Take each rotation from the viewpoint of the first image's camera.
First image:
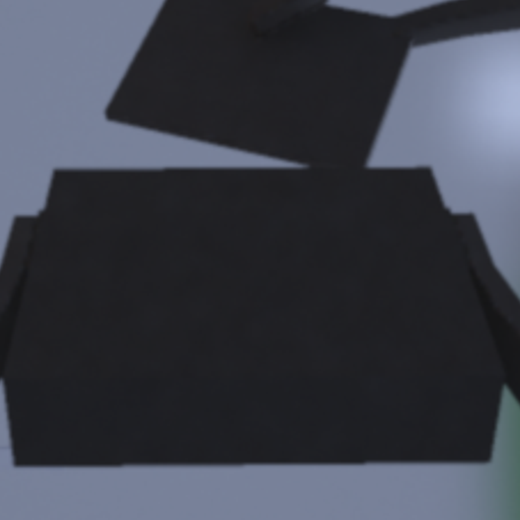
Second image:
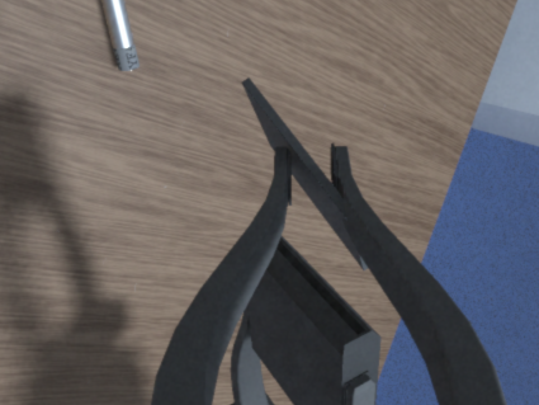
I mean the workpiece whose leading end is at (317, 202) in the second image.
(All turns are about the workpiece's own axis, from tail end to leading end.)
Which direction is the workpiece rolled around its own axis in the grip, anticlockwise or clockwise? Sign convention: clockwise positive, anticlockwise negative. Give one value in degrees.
32
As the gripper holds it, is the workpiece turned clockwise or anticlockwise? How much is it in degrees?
clockwise, 32 deg
